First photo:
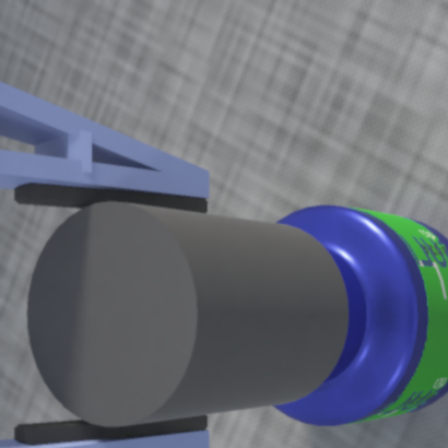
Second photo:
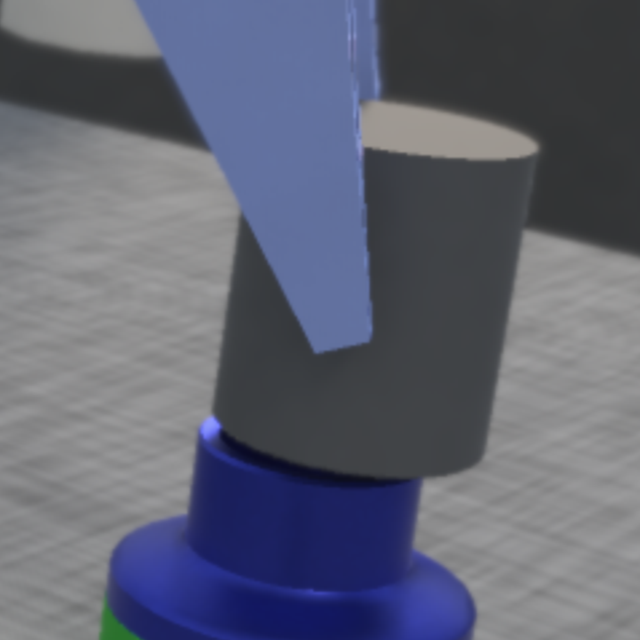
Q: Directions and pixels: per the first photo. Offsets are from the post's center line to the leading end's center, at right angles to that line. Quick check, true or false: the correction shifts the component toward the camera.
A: False

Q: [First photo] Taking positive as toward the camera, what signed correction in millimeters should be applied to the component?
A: -2.9 mm

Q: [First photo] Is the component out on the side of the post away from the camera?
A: No
